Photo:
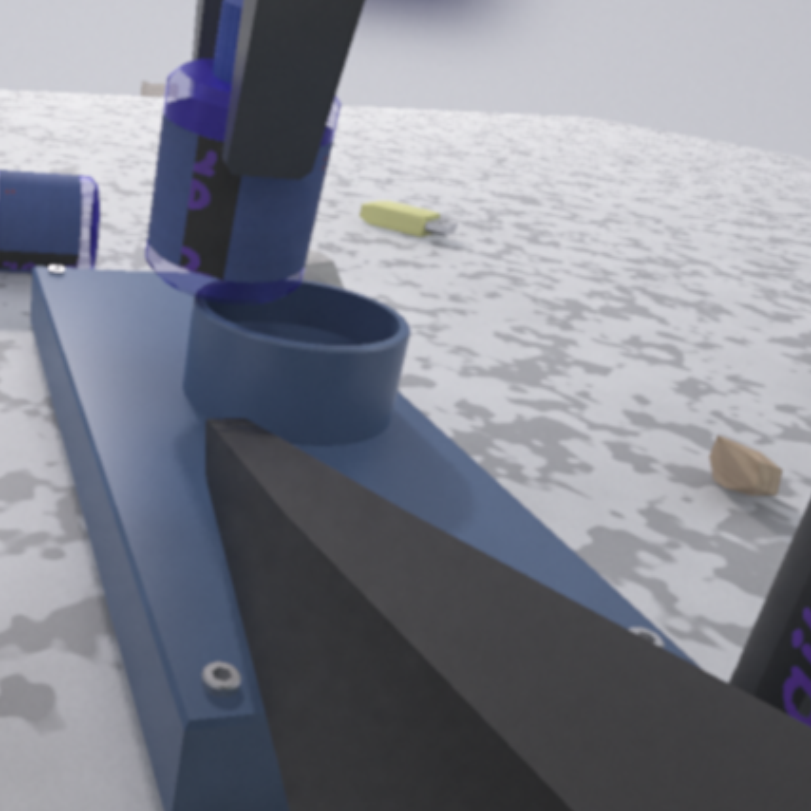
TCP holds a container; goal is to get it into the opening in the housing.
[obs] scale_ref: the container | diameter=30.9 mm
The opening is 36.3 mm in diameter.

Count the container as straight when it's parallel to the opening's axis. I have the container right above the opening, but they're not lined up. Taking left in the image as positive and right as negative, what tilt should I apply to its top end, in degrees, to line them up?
2°
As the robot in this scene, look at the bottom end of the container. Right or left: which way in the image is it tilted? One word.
left
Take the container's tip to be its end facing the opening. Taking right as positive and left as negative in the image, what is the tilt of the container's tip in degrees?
-2°
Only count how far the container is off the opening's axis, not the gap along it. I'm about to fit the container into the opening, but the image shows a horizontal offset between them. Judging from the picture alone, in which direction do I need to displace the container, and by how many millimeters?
Right, 15.8 mm.
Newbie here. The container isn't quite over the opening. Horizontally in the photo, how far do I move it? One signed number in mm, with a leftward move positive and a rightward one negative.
-15.8 mm
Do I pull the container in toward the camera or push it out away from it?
Pull it in toward the camera, 9.1 mm.
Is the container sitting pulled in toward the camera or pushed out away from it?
Pushed out away from the camera, 9.1 mm.
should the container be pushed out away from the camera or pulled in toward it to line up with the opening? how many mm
pulled in toward the camera, 9.1 mm
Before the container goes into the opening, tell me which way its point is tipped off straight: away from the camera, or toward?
Away
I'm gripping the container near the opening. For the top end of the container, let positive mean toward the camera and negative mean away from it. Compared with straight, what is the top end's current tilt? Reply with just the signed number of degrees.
8
